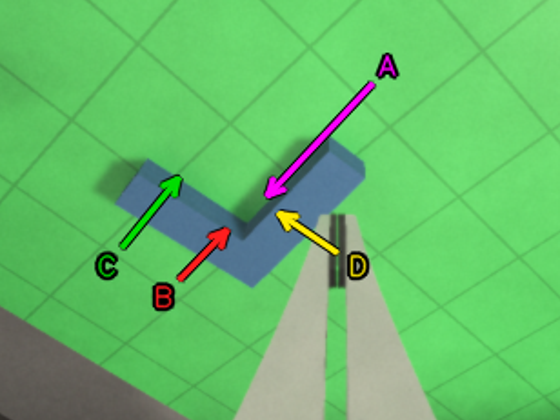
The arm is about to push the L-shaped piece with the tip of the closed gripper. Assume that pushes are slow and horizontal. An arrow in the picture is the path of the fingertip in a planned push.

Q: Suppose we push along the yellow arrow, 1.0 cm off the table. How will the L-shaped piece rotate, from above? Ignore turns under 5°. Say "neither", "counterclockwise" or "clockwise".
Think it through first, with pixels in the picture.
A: The push goes from (336, 252) to (280, 214).
In the picture, it goes mostly left.
The center of mass is at (246, 215). Projected to the push's height, it's at (245, 219).
The push's line passes above the center of mass.
Pushing left, above the center of mass, turns it counterclockwise.
Answer: counterclockwise
